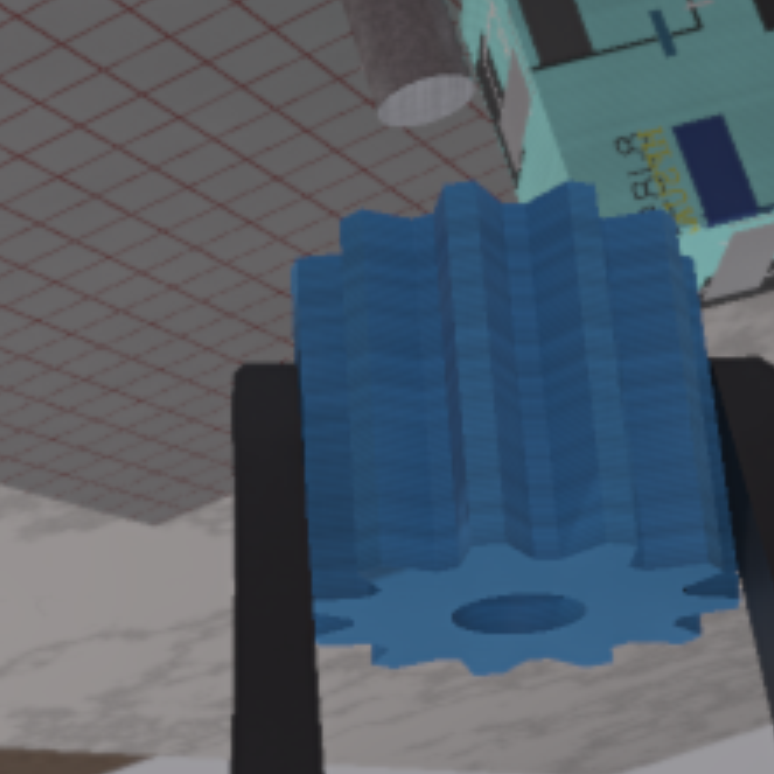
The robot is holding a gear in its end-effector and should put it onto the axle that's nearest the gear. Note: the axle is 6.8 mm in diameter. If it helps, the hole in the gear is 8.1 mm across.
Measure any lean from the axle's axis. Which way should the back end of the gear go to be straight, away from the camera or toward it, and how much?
Away from the camera, 7 degrees.

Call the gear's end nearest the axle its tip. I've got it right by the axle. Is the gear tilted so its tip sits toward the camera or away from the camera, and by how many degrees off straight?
Tip away from the camera, 7°

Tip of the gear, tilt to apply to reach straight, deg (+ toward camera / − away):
7°

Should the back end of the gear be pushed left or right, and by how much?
Right, 12°
